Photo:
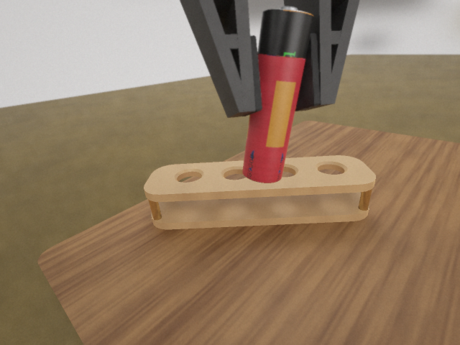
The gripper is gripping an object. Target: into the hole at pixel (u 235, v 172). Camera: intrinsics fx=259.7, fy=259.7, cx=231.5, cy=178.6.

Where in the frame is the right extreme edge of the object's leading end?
(281, 176)
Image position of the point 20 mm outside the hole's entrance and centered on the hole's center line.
(233, 141)
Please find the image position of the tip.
(261, 174)
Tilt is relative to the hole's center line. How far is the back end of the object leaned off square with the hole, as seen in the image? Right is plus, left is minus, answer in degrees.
9°
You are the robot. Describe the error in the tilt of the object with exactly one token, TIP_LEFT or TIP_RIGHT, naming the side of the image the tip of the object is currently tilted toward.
TIP_LEFT
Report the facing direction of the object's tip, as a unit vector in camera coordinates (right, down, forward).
[-0.10, 0.89, 0.44]
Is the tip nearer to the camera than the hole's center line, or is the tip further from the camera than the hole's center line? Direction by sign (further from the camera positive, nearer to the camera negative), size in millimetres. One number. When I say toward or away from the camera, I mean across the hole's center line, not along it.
-56
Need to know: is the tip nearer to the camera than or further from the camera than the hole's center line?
nearer
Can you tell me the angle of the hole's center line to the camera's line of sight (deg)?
63°
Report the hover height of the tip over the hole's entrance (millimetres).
27 mm
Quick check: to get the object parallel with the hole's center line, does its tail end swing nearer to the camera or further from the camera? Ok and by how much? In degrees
nearer, 2°
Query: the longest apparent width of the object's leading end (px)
40 px
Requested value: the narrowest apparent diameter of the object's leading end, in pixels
16 px
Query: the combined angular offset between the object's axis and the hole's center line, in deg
10°
